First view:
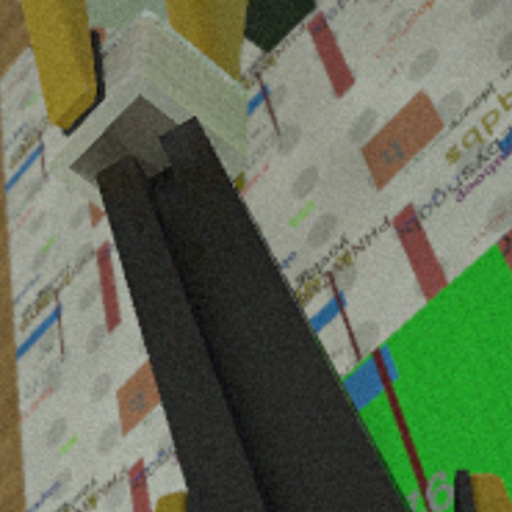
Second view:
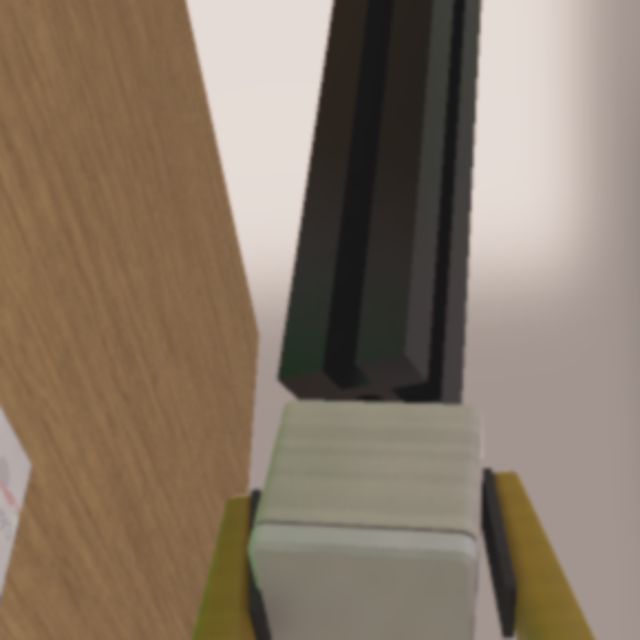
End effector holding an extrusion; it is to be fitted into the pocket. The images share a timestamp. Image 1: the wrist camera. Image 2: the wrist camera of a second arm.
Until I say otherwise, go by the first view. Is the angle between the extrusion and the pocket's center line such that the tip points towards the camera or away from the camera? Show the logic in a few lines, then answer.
Tip at (173, 191)
50 mm back along its center line: (227, 319)
If it were straight, that would be at (159, 384)
The difference has a component of 60.6 px towards the camera
At about 5.21 px/mm, that's 60.6 / 5.21 = 11.6 mm
Its tail end leans asin(11.6 / 50) = 13° that way, so its tip points away from the camera
=> Away
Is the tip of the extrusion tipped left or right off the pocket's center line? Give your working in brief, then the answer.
Tip at (173, 191)
50 mm back along its center line: (227, 319)
If it were straight, that would be at (159, 384)
The difference has a component of 60.7 px right
At about 6.92 px/mm, that's 60.7 / 6.92 = 8.8 mm
Its tail end leans asin(8.8 / 50) = 10° that way, so its tip points left
=> Left
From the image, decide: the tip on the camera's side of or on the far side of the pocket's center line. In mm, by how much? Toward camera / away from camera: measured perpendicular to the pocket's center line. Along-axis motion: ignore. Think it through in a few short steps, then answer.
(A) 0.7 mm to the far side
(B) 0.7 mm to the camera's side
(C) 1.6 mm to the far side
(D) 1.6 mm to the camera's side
The first view: tip at (173, 191), pocket at (147, 165)
The second view: tip at (370, 402), pocket at (386, 472)
Let g be the gap along the axis, d the offset away from the first view's camera, and s the offset to the right in the first view
s ≈ 4.9 mm
In the first view it looks 4.0 mm out along the axis: 0.55 g + 0.84 d - 0.02 s = 4.0
In the second view it looks 9.7 mm out along the axis: 0.73 g - 0.6 d + 0.31 s = 9.7
Solving: g = 9.9 mm, d = -1.6 mm
=> D
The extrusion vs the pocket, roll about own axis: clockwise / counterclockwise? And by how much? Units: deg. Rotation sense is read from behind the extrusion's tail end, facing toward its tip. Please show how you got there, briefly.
Across its tip, its midline runs from (124, 220) to (222, 162)
Matched to the pocket, that would run from (137, 234) to (210, 148)
So it's rolled about 21° clockwise
=> Clockwise, 21°
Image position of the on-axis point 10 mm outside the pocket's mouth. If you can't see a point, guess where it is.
(144, 196)
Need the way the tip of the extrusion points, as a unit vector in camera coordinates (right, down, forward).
[-0.23, -0.50, 0.83]
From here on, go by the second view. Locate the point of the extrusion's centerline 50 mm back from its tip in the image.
(395, 143)
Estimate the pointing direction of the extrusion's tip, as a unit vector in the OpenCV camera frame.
[-0.11, 0.88, -0.46]
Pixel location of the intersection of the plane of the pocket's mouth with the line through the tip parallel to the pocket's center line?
(362, 450)
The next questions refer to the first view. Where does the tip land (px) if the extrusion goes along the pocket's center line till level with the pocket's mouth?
(175, 160)
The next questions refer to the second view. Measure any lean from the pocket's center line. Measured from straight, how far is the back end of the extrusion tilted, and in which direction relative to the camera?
17°, toward the camera
